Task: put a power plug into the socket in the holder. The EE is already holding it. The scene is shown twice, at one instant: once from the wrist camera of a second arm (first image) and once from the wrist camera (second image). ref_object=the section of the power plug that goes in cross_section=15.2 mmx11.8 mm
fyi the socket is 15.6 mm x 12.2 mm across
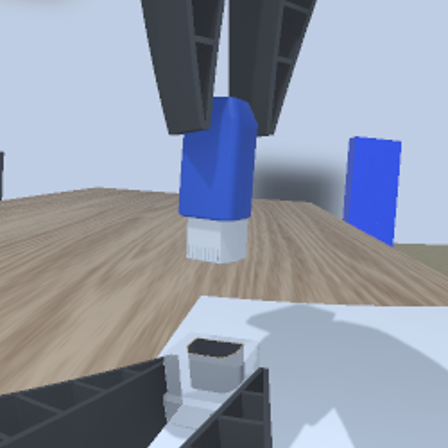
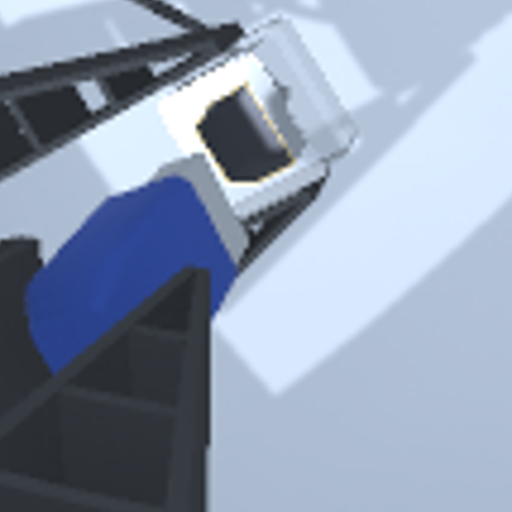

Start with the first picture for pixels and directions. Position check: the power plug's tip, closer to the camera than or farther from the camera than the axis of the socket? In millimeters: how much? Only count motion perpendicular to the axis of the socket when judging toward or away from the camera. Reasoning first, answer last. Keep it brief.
The first picture: tip at (213, 257), socket at (212, 348)
The second picture: tip at (192, 208), socket at (240, 139)
Let g be the gap along the axis, d the offset away from the first picture's camera, and s the offset to the right in the first picture
s ≈ 1.2 mm
In the first picture it looks 25.4 mm out along the axis: 0.92 g + 0.38 d = 25.4
In the second picture it looks 12.4 mm out along the axis: 0.39 g - 0.92 d - 0.07 s = 12.4
Solving: g = 28.3 mm, d = -1.6 mm
Answer: 1.6 mm closer
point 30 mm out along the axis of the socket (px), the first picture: (209, 250)
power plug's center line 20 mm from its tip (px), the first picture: (216, 187)
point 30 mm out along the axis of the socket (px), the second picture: (187, 200)
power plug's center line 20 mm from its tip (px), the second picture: (150, 266)
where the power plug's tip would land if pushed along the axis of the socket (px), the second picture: (241, 150)
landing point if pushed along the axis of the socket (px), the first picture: (216, 349)
